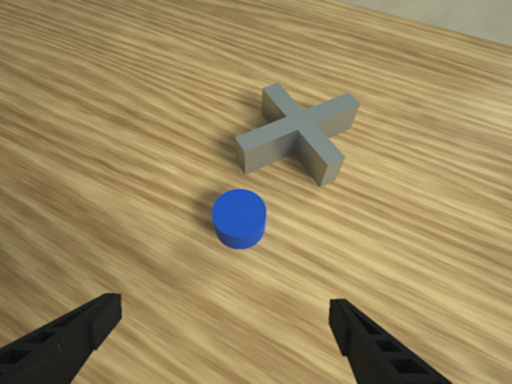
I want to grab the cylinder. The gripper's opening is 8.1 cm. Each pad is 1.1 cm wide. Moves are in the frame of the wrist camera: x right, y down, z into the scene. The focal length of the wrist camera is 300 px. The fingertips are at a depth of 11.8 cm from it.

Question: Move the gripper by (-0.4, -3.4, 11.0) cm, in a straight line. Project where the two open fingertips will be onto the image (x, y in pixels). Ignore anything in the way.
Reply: (181, 205) and (288, 208)

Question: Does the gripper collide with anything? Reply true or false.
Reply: false

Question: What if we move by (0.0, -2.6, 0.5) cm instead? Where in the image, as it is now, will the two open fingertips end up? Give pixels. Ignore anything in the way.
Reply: (127, 237) and (325, 242)

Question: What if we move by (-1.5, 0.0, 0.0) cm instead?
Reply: (85, 305) and (291, 310)
